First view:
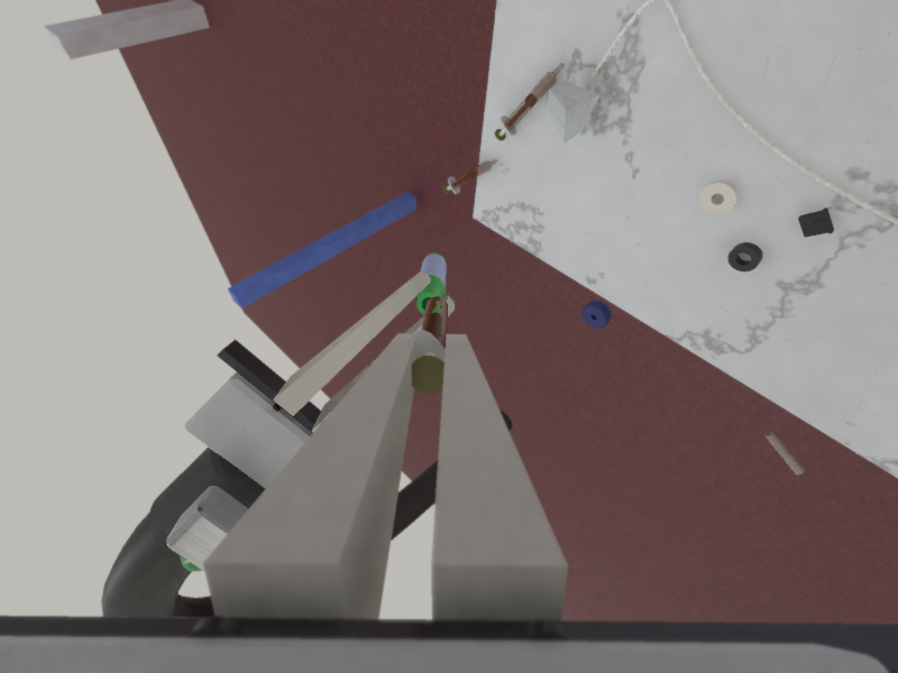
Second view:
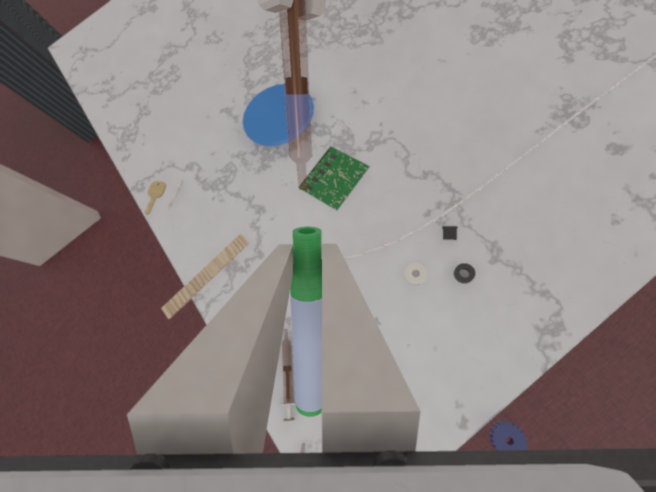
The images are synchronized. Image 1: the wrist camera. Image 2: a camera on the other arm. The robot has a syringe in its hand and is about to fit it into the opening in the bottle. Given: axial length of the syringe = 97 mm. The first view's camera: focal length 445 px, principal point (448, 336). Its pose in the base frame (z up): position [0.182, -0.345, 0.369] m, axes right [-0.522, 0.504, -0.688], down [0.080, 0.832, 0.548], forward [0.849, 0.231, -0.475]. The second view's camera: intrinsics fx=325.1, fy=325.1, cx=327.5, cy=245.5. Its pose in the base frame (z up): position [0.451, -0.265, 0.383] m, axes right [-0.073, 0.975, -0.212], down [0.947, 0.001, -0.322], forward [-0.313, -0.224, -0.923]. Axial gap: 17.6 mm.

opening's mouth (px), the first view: (429, 304)
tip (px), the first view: (438, 299)
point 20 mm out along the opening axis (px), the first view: (427, 315)
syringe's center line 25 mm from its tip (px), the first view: (436, 312)
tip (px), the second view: (302, 189)
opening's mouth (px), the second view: (307, 231)
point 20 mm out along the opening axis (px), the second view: (306, 188)
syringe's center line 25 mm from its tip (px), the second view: (299, 133)
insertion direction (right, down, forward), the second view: [0.00, 0.93, 0.37]
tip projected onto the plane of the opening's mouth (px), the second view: (303, 224)
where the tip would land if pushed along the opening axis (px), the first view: (438, 290)
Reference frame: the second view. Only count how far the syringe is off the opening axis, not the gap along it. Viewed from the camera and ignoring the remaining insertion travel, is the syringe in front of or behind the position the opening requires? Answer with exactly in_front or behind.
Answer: behind
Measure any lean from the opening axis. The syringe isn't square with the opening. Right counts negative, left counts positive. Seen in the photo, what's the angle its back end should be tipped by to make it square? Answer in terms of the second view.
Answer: -1.8°
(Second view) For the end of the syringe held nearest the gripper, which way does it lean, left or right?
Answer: left
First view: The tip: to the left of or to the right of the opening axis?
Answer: right
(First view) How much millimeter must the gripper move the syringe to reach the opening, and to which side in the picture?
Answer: 4.6 mm to the left
